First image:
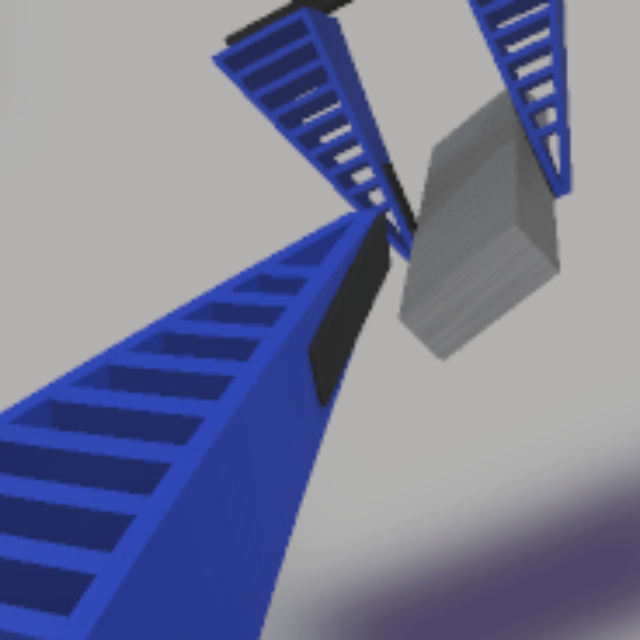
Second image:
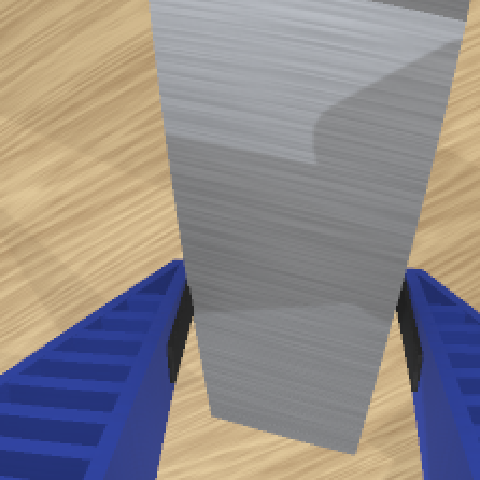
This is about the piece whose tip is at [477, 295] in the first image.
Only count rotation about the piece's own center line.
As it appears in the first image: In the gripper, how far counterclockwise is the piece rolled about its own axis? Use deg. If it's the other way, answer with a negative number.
14
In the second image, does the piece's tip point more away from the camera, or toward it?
away
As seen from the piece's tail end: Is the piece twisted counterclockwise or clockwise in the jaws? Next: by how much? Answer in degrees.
clockwise, 14 deg
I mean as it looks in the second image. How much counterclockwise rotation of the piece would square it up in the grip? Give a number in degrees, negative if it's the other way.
14
